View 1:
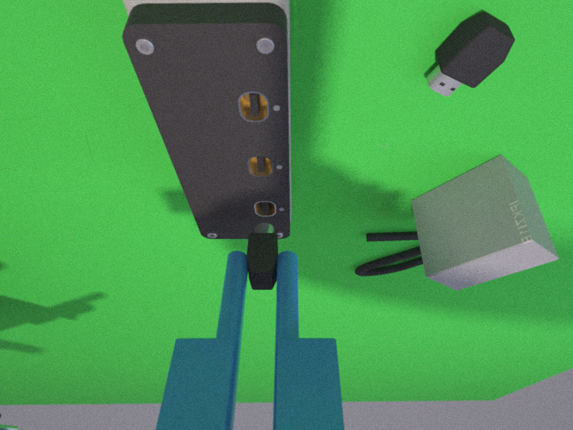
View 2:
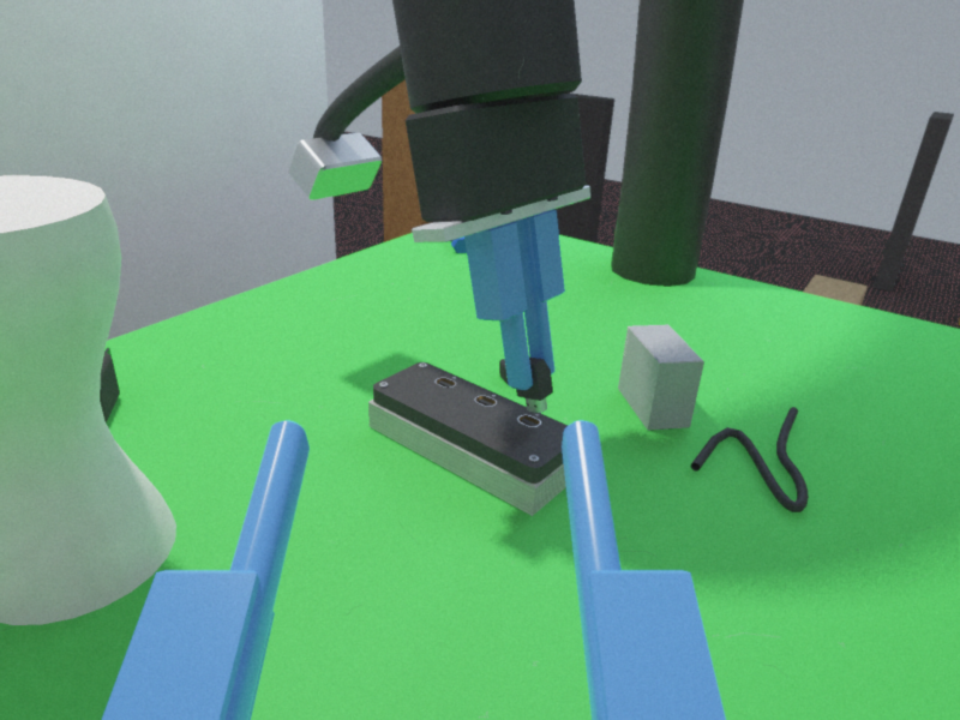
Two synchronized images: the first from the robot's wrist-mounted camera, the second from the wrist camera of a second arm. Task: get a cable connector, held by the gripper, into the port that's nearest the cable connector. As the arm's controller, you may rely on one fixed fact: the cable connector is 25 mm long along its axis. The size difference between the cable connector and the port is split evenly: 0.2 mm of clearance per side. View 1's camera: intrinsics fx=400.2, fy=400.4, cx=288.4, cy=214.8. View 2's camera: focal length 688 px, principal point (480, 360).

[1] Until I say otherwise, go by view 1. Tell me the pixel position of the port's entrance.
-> (265, 208)
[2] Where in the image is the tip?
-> (264, 231)
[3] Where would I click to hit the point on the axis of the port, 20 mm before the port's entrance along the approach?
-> (263, 252)
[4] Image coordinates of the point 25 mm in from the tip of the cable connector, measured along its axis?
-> (261, 280)
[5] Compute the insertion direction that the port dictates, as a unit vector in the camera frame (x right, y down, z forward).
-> [0.00, -0.85, 0.53]
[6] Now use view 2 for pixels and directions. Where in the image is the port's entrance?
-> (529, 420)
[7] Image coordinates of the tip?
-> (537, 409)
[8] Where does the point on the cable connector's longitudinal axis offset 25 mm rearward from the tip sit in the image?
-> (530, 361)
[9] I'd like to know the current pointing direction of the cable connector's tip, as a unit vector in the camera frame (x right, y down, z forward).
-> [0.15, 0.94, 0.31]
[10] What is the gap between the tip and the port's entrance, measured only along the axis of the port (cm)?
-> 0.86 cm
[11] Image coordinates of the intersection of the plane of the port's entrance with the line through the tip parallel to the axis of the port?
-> (535, 424)
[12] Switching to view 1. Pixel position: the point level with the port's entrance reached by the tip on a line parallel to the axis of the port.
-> (265, 213)
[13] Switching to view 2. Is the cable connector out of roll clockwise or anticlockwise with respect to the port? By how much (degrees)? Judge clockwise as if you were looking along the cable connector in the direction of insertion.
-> clockwise, 1°
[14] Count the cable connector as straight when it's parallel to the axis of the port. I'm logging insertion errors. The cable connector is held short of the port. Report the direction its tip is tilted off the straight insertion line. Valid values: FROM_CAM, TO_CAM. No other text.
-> TO_CAM
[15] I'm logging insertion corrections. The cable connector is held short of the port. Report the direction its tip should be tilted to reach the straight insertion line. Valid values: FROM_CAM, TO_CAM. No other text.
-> FROM_CAM
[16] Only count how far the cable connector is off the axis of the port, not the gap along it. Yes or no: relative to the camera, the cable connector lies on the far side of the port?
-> No
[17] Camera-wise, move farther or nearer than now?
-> Farther
